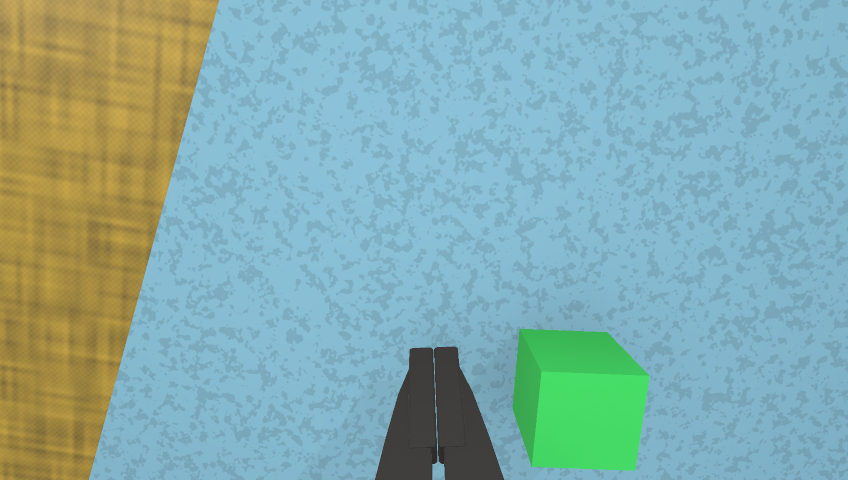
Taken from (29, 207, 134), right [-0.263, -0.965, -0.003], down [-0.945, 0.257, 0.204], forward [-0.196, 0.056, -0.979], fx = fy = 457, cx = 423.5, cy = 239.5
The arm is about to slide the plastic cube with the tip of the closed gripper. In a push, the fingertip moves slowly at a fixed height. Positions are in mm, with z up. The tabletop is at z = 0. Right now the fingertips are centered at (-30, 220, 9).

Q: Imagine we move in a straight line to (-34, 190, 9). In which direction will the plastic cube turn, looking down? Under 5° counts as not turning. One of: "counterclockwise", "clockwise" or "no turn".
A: clockwise
